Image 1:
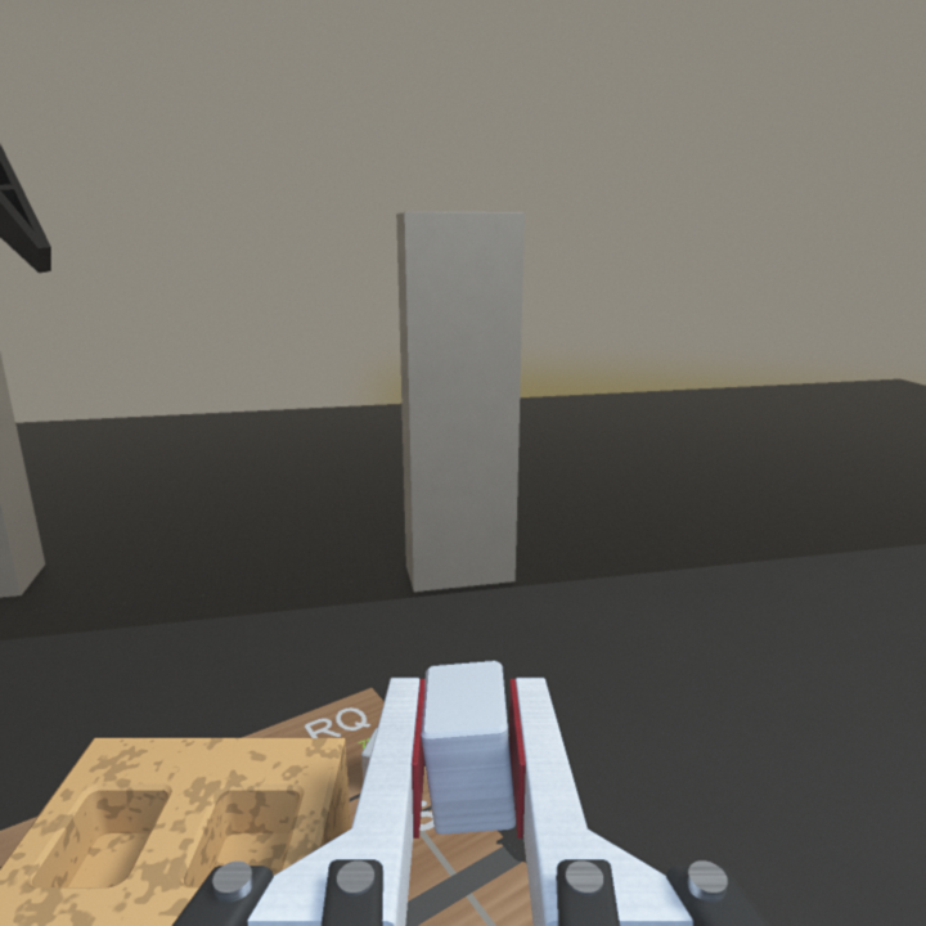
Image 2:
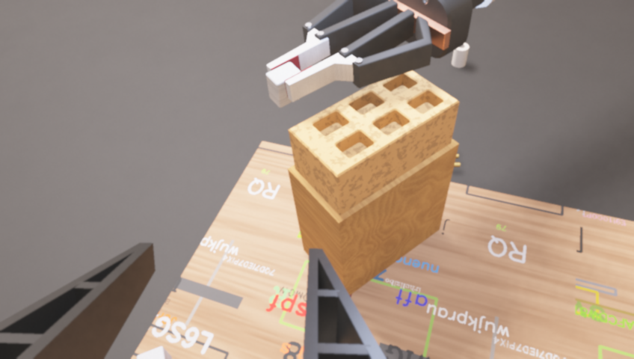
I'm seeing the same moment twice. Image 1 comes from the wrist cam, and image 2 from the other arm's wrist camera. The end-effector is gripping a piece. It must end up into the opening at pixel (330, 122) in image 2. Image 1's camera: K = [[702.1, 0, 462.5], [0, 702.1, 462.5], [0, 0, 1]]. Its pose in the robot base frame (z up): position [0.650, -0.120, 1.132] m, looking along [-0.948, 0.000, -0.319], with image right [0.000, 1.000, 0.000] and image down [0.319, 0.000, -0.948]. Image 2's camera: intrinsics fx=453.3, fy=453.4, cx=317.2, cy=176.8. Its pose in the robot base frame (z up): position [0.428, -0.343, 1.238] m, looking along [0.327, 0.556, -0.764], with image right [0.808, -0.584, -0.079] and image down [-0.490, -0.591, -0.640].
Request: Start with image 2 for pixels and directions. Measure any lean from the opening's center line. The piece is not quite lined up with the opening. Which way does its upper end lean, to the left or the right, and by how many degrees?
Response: To the right, 3°
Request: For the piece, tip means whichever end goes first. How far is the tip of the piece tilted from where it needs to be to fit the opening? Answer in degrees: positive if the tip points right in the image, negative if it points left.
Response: -3°
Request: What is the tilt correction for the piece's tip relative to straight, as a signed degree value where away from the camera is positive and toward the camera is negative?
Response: -5°
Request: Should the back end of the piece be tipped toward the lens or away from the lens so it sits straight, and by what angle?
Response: Away from the lens, 5°
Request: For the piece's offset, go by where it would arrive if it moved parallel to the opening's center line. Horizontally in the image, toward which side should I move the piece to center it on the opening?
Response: The right.
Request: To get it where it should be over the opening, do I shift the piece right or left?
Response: right
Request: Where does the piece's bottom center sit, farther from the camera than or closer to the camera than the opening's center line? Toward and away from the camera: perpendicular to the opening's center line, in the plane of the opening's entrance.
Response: Farther
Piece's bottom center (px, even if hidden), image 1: (474, 791)
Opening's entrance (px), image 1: (245, 831)
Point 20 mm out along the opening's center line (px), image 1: (233, 739)
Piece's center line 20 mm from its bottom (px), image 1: (464, 703)
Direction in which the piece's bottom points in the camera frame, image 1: [0.10, 0.94, 0.32]
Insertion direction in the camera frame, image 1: [0.00, 0.95, 0.32]
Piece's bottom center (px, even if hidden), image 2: (286, 96)
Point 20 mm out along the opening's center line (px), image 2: (329, 99)
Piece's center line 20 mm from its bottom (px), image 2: (283, 75)
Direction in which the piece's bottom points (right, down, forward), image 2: [0.02, 0.58, 0.82]
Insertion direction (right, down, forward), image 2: [0.08, 0.64, 0.76]
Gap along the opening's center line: 0.8 mm
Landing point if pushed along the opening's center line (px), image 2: (286, 97)
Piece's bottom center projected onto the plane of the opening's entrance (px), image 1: (474, 794)
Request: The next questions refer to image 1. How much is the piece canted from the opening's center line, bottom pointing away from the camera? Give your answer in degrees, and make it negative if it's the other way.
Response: -1
